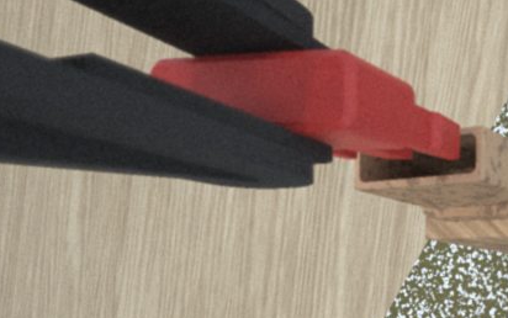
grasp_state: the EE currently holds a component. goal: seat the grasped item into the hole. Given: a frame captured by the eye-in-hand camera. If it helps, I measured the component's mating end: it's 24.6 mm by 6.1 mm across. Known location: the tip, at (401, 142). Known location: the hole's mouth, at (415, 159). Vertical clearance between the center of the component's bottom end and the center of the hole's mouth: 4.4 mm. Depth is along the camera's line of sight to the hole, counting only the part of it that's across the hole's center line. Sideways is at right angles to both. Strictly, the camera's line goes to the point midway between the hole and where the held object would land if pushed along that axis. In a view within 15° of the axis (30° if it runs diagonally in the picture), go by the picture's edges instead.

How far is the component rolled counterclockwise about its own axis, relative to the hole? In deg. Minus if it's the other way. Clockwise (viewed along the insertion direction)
-3
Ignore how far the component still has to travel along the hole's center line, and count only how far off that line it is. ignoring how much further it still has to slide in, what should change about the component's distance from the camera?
make it closer
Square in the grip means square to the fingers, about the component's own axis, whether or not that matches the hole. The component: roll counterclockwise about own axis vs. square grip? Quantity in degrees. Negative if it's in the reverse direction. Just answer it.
-3
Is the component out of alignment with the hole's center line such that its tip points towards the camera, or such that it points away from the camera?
away
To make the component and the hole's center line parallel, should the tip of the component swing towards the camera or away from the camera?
towards
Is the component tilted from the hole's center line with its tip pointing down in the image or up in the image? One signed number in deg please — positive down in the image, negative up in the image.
-2
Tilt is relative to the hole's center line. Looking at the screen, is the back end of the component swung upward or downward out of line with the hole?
downward
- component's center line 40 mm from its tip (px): (264, 99)
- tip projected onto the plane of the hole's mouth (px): (414, 147)
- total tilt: 12 degrees
